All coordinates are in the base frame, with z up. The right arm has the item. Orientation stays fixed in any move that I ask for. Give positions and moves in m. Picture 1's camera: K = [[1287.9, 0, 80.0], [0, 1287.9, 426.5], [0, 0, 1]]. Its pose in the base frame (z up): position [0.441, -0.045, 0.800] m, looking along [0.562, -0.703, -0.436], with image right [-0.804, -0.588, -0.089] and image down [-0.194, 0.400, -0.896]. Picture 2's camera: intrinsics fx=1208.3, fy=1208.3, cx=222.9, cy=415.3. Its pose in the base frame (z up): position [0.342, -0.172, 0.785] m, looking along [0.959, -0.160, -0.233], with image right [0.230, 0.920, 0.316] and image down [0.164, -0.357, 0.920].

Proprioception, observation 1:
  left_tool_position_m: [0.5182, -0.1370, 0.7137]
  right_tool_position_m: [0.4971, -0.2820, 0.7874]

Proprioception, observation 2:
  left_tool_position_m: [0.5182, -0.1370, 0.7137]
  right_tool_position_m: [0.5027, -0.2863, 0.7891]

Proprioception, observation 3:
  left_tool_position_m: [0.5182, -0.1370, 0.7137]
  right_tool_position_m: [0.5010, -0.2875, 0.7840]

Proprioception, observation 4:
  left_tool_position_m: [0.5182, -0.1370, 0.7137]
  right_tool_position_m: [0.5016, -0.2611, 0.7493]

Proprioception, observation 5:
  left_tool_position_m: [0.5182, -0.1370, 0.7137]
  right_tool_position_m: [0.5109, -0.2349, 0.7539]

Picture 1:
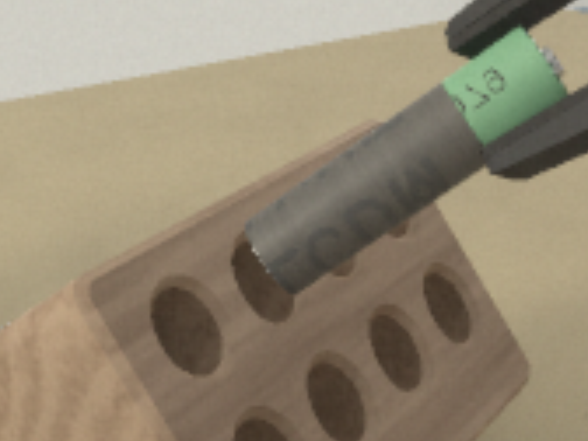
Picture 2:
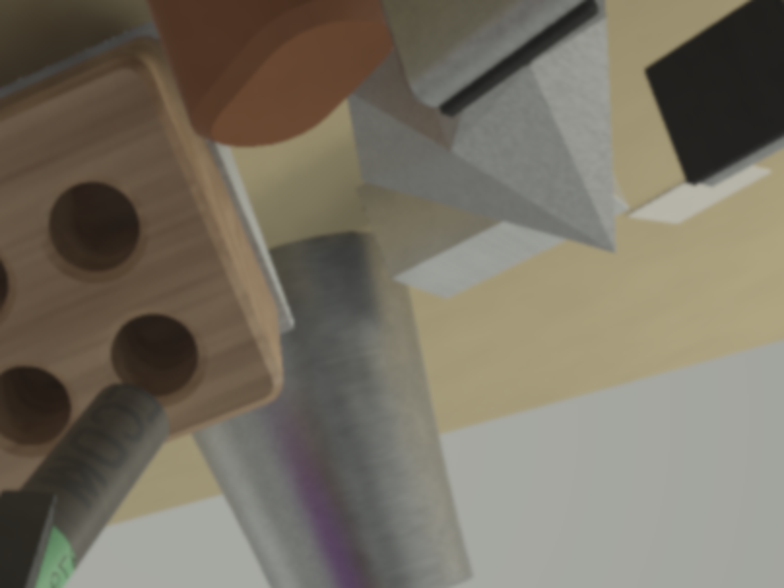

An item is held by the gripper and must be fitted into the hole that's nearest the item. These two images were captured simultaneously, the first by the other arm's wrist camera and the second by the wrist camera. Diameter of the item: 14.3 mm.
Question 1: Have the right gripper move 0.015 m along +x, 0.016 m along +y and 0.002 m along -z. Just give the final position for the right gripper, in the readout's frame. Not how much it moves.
[0.5259, -0.2189, 0.7519]
